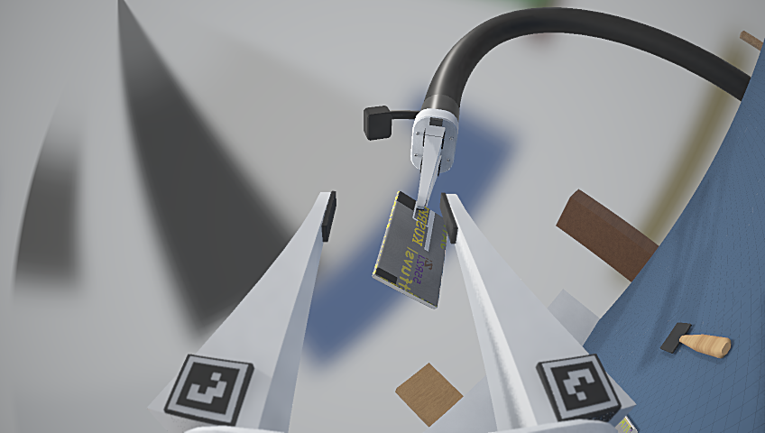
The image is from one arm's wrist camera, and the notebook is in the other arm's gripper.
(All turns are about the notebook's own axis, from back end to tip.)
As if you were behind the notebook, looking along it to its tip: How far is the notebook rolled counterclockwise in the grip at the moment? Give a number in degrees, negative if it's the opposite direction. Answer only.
30
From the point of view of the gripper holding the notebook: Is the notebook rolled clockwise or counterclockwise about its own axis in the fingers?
counterclockwise
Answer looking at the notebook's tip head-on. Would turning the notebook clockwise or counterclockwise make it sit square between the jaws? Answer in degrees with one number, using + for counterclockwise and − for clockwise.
30
